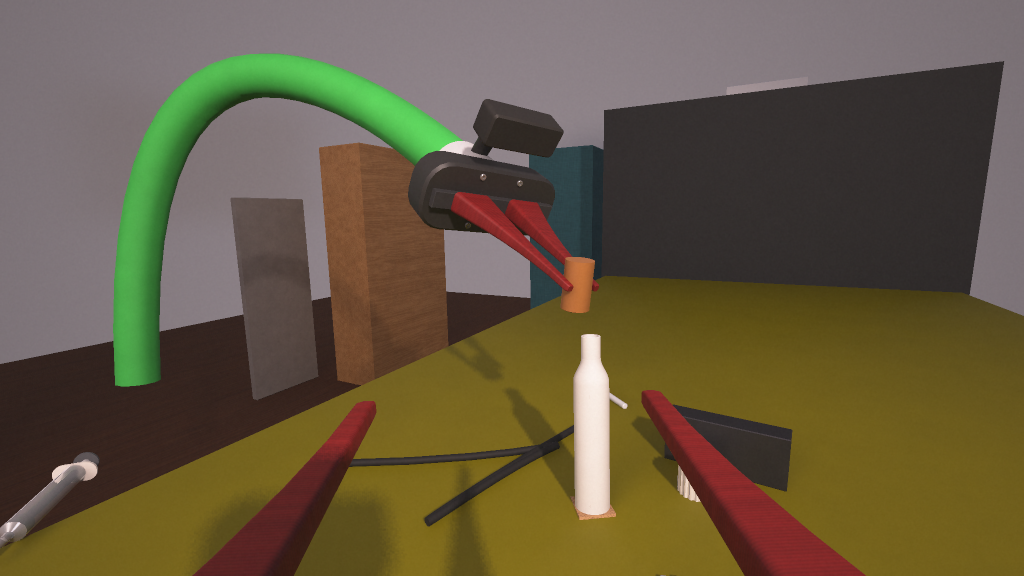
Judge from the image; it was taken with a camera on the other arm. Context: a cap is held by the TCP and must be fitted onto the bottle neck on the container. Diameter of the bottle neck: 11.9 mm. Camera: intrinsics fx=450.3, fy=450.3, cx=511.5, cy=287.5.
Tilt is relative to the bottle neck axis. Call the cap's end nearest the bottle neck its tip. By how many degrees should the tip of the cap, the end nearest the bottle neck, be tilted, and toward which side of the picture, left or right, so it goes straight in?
6.8° to the right
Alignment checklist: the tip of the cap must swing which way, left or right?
right
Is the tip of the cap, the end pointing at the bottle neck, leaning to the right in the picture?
No
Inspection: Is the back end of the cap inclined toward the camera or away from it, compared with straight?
The back end is inclined 9.3° toward the camera.
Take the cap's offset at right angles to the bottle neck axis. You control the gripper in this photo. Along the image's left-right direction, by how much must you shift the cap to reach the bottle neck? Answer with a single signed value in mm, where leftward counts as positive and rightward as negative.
-9.6 mm
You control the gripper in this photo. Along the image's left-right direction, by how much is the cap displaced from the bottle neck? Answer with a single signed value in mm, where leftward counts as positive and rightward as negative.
+9.6 mm
